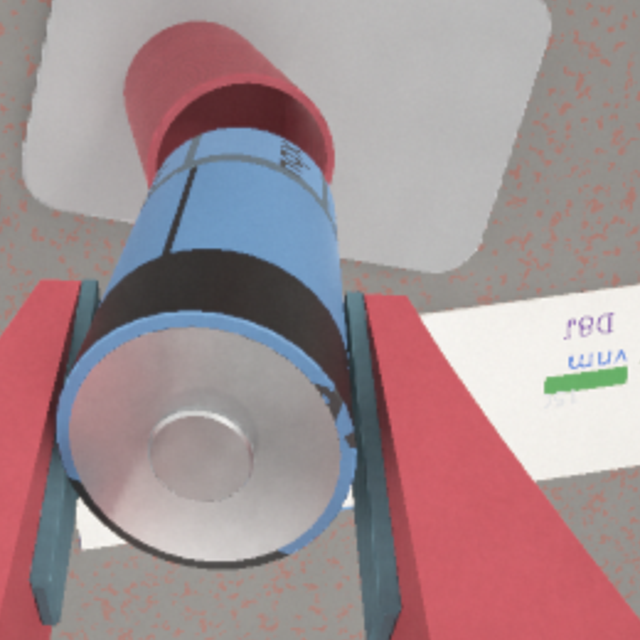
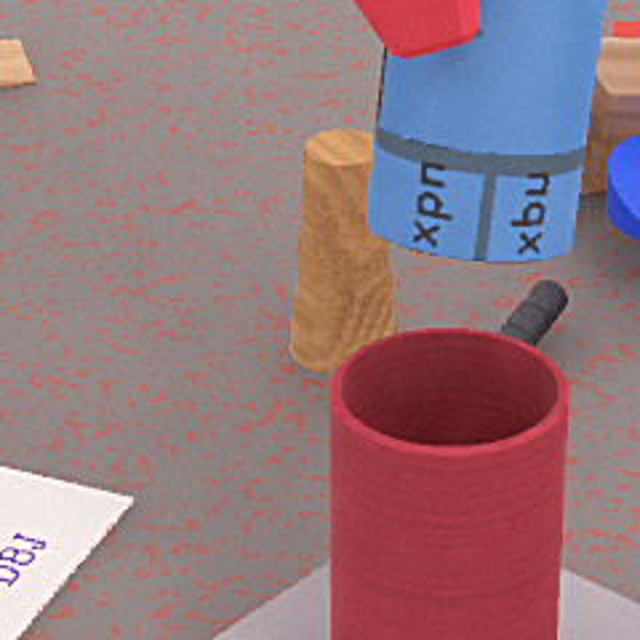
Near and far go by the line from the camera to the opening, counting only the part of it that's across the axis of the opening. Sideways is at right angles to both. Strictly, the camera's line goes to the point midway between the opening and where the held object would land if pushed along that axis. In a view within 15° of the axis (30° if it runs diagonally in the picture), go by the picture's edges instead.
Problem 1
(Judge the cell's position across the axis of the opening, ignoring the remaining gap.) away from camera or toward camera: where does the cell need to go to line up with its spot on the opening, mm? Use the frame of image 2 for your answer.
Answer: toward camera, 4.0 mm
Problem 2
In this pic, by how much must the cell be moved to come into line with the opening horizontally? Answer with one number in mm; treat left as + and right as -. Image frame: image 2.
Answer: +1.9 mm
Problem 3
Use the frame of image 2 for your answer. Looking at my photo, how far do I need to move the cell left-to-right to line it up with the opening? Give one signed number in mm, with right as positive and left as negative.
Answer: -1.9 mm
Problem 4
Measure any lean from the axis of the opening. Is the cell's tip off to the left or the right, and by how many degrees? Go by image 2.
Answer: The left, 5.7°
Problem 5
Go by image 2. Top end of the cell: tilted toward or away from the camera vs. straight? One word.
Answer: away
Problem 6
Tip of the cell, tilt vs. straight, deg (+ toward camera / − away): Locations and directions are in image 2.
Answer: 14.5°
